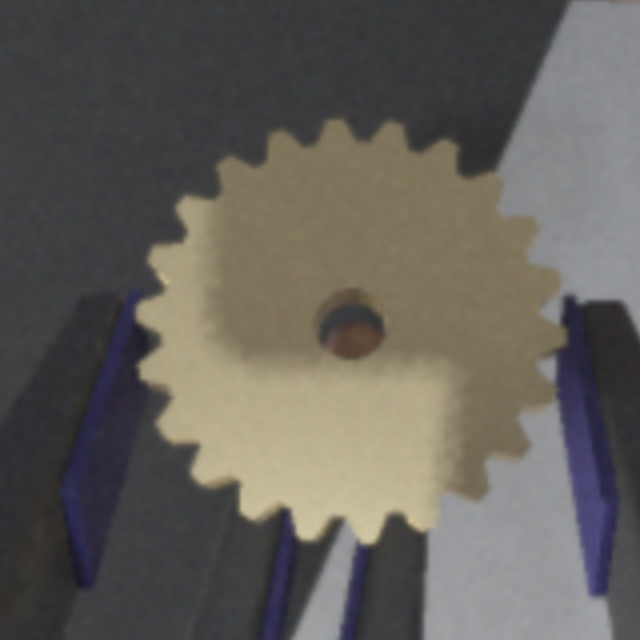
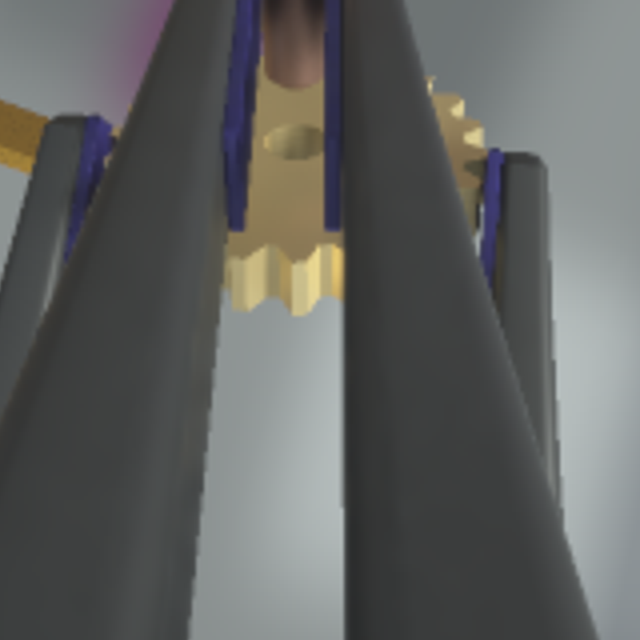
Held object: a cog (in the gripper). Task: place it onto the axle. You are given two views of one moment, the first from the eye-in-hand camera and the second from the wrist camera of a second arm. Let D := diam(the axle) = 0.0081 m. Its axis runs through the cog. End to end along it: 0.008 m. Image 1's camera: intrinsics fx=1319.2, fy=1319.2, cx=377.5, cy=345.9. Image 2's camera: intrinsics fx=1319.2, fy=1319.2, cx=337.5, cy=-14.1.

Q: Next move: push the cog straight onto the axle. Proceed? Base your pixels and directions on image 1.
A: Yes. It's lined up and straight, so slide it straight on.
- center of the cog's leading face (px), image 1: [352, 336]
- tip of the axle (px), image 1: [355, 350]
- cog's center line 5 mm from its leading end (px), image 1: [351, 328]
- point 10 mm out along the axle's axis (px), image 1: [352, 335]
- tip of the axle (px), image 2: [296, 78]
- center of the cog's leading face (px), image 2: [297, 141]
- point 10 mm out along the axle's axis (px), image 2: [297, 144]
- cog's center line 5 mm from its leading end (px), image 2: [297, 173]
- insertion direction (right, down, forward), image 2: [0.00, -0.89, -0.45]
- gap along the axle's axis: 9.7 mm
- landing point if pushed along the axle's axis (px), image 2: [296, 78]
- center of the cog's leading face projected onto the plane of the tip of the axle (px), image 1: [355, 350]
